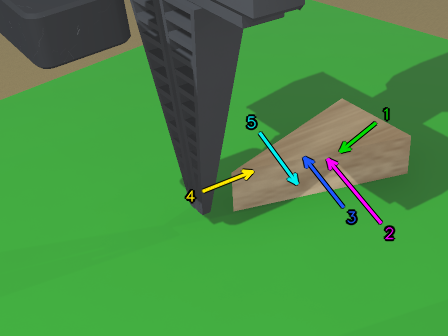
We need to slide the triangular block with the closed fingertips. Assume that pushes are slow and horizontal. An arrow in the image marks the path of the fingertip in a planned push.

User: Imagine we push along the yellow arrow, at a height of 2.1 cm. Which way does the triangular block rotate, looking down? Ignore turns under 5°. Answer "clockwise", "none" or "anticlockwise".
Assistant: none

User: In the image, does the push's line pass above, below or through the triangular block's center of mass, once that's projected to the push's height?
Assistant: Through it

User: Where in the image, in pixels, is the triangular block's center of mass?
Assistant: (330, 152)

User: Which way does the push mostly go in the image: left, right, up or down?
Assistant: right

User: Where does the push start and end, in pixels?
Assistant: From (203, 191) to (251, 171)
